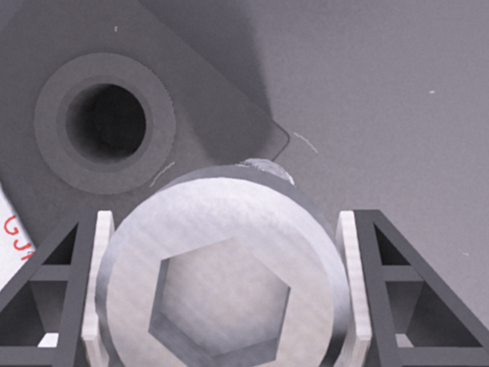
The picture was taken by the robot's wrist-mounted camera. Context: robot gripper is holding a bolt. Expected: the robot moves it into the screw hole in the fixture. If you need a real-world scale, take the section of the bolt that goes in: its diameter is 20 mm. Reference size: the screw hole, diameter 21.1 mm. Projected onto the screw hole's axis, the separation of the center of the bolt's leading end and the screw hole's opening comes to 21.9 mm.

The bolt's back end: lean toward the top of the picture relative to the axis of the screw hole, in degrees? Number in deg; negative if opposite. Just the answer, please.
0
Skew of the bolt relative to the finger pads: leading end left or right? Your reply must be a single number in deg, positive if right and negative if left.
6
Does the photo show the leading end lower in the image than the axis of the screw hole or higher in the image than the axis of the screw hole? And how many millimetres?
lower, 16 mm
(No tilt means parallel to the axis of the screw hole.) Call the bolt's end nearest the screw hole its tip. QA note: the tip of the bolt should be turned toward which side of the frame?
Left
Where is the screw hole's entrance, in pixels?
(104, 124)
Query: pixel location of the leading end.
(256, 200)
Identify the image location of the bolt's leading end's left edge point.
(217, 199)
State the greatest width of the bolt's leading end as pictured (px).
78 px
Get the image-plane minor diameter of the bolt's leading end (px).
77 px
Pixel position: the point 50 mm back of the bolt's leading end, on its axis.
(241, 244)
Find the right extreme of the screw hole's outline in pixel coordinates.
(145, 124)
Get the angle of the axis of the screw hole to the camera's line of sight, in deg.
9°
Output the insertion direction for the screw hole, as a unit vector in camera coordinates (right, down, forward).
[0.00, -0.13, 0.99]
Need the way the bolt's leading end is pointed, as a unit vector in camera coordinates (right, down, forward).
[0.10, -0.14, 0.99]
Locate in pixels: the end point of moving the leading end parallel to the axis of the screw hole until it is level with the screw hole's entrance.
(252, 187)
